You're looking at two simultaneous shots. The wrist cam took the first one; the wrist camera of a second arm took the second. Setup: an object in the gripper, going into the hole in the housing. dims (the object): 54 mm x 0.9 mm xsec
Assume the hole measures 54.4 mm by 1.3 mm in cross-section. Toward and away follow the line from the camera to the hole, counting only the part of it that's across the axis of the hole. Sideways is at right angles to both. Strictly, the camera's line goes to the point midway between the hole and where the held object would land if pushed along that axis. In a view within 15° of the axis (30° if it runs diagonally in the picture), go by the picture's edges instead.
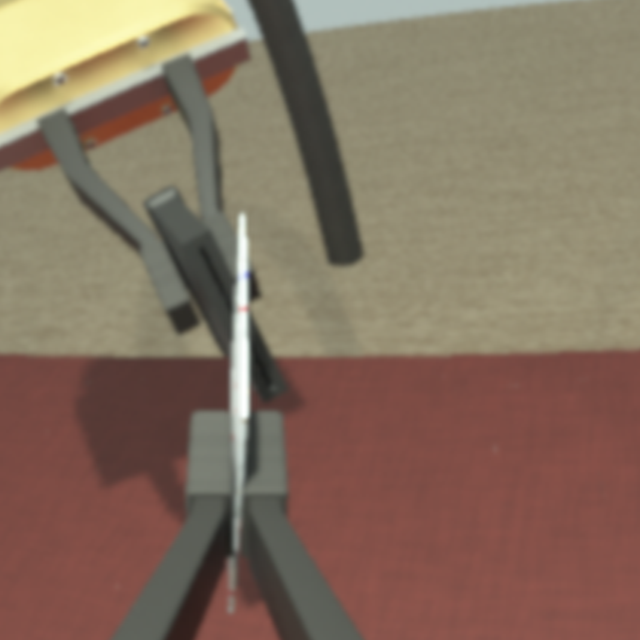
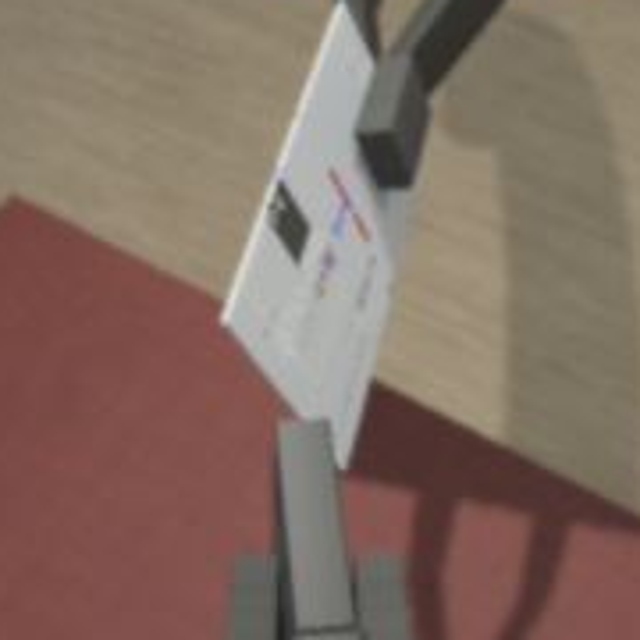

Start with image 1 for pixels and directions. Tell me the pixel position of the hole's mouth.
x=238, y=322

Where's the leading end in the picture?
x=237, y=304

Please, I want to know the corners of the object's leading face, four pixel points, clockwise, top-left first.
x=240, y=219, x=243, y=220, x=234, y=380, x=231, y=379

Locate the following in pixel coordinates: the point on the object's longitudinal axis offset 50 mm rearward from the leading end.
x=237, y=413

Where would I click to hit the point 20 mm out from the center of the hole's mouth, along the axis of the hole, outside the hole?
x=263, y=351

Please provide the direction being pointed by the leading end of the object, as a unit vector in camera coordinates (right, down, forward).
[-0.01, -0.44, 0.90]

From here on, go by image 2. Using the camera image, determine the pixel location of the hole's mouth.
x=296, y=499

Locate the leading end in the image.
x=289, y=406

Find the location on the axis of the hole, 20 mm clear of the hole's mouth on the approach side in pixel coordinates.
x=286, y=409

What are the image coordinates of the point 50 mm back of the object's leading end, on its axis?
x=349, y=204

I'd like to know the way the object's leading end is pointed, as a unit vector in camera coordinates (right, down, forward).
[-0.24, 0.83, -0.50]

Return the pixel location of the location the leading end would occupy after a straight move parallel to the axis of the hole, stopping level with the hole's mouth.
x=296, y=468

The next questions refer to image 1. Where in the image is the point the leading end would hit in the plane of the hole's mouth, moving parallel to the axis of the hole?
x=222, y=286

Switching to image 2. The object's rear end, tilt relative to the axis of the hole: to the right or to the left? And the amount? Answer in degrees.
right, 20 degrees

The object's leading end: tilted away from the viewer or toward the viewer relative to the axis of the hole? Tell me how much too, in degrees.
away, 1 degree

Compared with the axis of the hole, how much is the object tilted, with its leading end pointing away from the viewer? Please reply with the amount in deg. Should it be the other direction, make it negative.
+1

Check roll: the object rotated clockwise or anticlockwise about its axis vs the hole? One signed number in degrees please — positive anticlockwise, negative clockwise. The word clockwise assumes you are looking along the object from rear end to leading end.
-26

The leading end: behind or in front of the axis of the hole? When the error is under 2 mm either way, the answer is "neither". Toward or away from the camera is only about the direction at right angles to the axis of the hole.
in front

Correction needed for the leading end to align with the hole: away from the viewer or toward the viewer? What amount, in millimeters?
away, 13.2 mm

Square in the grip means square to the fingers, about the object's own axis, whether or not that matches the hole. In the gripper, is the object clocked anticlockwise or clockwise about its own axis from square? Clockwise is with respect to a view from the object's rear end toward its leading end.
clockwise
